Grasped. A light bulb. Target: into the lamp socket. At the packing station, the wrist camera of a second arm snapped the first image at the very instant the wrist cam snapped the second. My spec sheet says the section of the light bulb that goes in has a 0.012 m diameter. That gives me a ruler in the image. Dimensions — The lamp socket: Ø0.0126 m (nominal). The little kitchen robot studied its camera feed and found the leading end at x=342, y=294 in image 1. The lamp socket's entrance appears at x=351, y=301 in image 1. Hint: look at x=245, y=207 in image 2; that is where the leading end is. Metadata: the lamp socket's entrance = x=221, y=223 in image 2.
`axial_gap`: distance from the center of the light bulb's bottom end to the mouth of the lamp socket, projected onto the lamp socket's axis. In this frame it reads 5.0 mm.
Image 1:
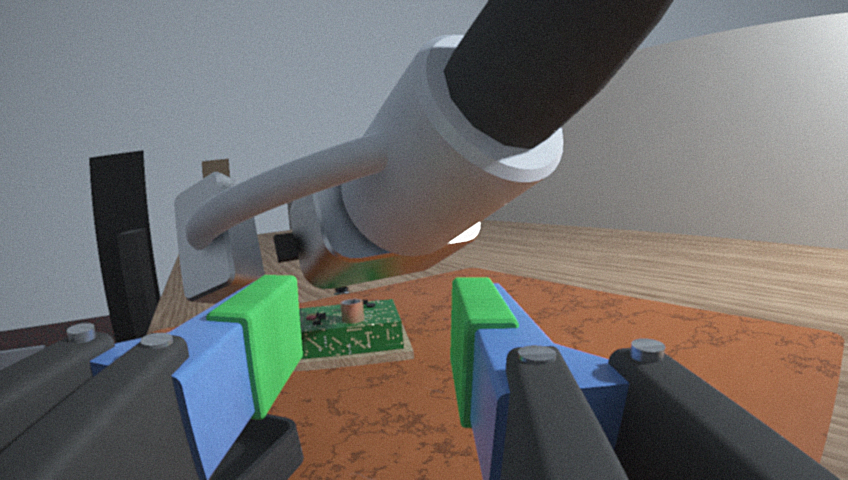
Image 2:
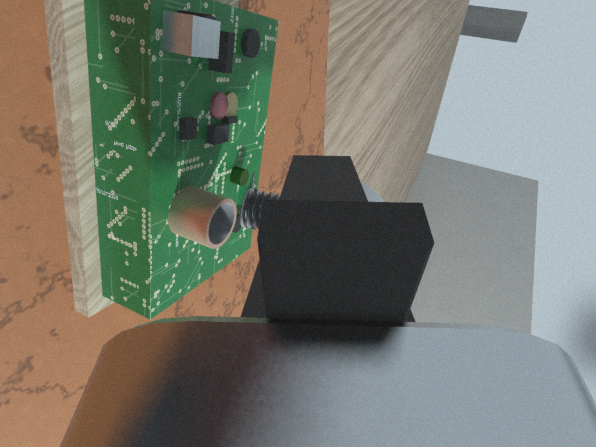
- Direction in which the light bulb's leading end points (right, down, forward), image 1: [0.14, 0.98, -0.13]
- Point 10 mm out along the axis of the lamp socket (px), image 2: x=251, y=234
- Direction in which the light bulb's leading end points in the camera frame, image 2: [-0.98, -0.20, 0.09]
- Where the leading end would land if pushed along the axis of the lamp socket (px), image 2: x=230, y=202
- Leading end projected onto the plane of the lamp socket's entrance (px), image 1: x=343, y=301
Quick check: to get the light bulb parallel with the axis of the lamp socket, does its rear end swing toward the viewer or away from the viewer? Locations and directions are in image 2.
Toward
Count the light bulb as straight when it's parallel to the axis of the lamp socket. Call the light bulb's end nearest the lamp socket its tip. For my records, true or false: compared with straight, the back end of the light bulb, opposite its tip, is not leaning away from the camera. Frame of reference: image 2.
False
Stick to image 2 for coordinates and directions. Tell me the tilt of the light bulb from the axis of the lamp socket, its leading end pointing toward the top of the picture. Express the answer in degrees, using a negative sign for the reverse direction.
-8.2
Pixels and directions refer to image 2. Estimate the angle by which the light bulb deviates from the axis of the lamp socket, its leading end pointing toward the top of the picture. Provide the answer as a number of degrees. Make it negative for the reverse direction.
-8.2
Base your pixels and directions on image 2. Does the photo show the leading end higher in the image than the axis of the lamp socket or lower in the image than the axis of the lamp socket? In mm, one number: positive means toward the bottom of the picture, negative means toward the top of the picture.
-6.7
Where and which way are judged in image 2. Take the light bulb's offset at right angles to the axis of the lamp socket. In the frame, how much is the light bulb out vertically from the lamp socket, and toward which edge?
6.7 mm, toward the top edge
